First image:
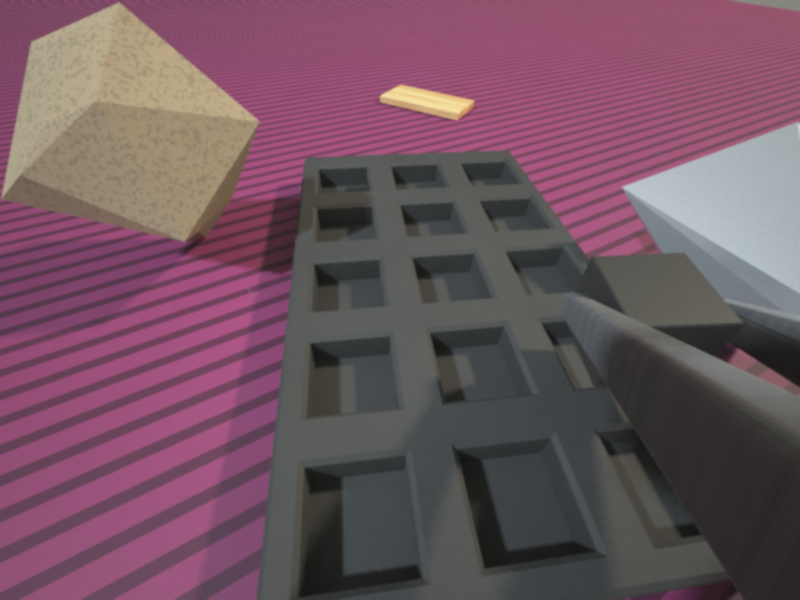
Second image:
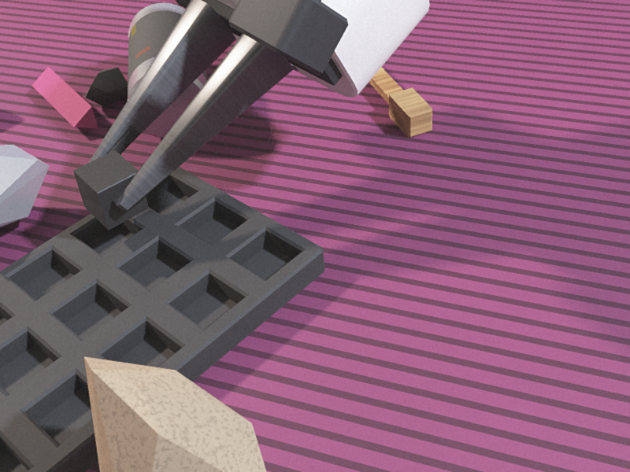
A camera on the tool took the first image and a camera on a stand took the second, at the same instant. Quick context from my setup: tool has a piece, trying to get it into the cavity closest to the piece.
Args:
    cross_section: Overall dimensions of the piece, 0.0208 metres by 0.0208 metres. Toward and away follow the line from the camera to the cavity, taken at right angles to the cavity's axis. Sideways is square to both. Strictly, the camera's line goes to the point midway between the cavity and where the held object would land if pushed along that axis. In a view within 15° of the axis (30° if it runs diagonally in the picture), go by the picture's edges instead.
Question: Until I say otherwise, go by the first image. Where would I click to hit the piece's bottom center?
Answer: (619, 348)
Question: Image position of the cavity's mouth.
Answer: (596, 347)
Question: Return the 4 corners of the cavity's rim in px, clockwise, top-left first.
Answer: (542, 320), (613, 314), (657, 378), (576, 386)
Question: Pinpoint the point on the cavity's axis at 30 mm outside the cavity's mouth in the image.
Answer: (651, 266)
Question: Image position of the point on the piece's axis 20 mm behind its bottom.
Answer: (657, 292)
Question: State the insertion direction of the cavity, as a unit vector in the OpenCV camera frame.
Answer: [-0.02, 0.69, 0.72]
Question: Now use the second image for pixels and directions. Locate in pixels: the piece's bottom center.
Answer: (116, 208)
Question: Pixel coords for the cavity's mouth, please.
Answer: (107, 230)
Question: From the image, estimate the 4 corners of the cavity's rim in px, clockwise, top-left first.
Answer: (72, 233), (112, 208), (142, 227), (101, 254)
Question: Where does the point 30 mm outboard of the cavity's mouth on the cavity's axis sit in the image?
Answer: (89, 178)
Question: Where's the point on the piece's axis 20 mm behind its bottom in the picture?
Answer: (107, 173)
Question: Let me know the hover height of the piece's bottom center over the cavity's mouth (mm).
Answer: 9 mm
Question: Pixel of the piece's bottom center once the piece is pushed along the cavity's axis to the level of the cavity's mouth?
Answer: (121, 223)
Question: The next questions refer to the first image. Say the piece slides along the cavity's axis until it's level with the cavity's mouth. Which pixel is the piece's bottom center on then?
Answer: (603, 369)
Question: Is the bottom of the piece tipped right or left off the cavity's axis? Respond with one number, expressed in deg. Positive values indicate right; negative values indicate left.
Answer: +2
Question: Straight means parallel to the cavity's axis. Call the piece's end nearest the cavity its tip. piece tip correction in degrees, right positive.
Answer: -2
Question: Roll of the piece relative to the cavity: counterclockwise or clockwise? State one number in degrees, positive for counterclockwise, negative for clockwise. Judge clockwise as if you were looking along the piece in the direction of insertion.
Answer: -6
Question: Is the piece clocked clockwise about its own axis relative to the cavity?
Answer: yes
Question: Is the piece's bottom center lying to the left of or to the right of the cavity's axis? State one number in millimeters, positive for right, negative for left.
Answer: +4
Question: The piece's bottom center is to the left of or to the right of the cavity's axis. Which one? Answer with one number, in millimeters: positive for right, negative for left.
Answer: +4
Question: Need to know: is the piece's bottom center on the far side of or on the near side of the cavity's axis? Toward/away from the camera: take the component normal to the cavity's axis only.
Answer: near side
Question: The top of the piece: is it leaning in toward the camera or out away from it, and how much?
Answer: In toward the camera, 3 degrees
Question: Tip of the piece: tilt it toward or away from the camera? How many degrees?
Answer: Toward, 3°
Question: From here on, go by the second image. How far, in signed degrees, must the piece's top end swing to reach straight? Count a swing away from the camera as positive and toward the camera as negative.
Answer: +3°
